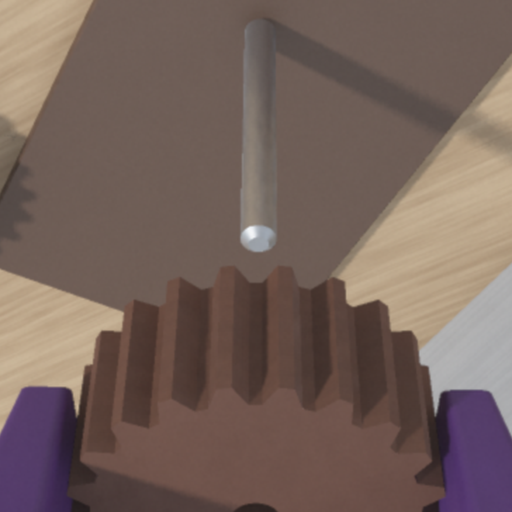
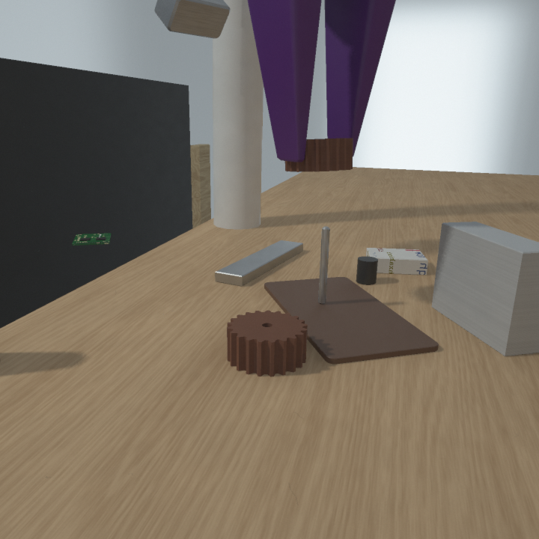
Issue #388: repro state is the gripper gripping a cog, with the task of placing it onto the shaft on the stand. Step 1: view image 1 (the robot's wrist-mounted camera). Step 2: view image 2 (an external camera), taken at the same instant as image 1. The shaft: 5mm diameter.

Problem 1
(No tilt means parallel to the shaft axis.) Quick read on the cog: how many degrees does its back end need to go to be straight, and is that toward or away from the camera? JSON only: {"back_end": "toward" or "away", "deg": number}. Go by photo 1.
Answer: {"back_end": "away", "deg": 5}
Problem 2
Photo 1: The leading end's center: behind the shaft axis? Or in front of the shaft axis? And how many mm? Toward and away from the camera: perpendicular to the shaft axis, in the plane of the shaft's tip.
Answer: 7.9 mm in front
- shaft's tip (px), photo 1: [258, 244]
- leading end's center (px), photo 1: [256, 397]
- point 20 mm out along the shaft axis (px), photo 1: [257, 353]
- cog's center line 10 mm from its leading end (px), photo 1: [256, 462]
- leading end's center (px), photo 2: [318, 170]
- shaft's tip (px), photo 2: [326, 226]
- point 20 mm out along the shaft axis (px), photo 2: [327, 194]
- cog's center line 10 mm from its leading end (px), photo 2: [318, 153]
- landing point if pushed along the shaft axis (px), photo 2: [316, 224]
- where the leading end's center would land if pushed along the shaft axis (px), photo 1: [257, 201]
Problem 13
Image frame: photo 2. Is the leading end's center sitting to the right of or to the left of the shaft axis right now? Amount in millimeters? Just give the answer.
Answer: 6.1 mm left
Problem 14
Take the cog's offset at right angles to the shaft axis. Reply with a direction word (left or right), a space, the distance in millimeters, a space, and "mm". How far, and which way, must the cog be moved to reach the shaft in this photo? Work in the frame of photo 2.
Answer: right 6.1 mm
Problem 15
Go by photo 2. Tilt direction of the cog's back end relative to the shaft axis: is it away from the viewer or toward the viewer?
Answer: away
